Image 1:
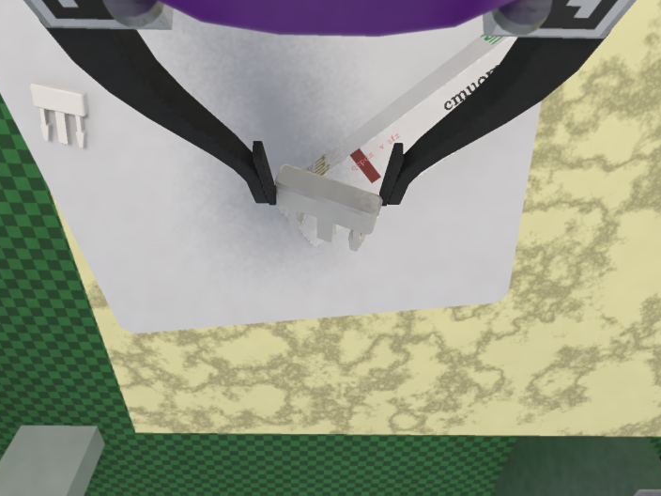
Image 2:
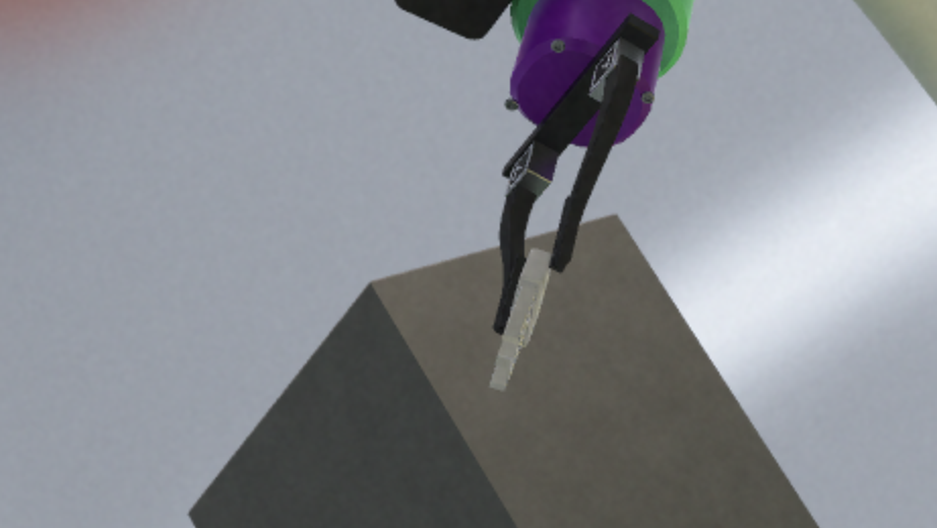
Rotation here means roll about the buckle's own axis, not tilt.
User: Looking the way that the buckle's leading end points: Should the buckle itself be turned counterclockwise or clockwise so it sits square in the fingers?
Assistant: counterclockwise
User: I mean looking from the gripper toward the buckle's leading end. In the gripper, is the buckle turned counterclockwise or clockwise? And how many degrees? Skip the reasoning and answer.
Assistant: clockwise, 19 degrees
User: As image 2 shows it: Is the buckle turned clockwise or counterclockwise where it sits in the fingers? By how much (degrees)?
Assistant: counterclockwise, 19 degrees
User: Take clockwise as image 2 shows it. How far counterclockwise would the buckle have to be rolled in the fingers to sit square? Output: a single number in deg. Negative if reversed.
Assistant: -19
